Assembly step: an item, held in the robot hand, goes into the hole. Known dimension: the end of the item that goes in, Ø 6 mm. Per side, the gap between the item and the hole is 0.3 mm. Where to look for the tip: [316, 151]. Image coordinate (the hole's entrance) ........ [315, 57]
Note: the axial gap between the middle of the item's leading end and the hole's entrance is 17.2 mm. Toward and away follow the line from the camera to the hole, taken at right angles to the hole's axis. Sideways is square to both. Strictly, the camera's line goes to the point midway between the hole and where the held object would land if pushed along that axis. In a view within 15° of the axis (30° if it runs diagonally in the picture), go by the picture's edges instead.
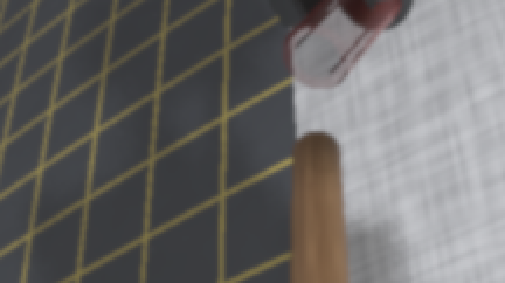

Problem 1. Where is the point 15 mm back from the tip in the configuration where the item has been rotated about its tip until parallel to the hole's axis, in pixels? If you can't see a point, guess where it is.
[270, 215]
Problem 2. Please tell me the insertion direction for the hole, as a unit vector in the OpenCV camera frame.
[0.34, -0.65, 0.68]
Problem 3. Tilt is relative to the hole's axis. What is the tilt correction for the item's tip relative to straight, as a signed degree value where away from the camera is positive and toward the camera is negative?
-14.6°
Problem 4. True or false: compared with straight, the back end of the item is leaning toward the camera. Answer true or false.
true
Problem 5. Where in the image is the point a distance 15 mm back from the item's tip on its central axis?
[318, 214]
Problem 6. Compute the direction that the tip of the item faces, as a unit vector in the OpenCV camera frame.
[-0.02, -0.66, 0.75]
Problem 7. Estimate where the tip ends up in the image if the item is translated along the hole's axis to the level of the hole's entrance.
[360, 93]
